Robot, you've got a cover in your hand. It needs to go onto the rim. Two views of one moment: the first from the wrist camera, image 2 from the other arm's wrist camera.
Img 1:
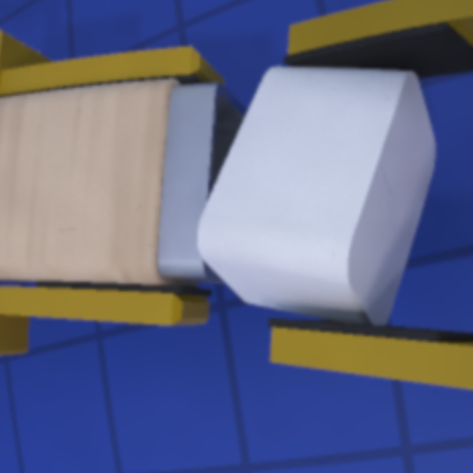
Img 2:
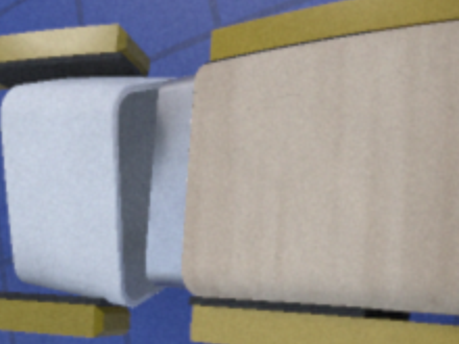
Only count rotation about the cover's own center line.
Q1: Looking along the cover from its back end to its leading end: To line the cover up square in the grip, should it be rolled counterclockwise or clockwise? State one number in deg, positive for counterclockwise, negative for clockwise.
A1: 22
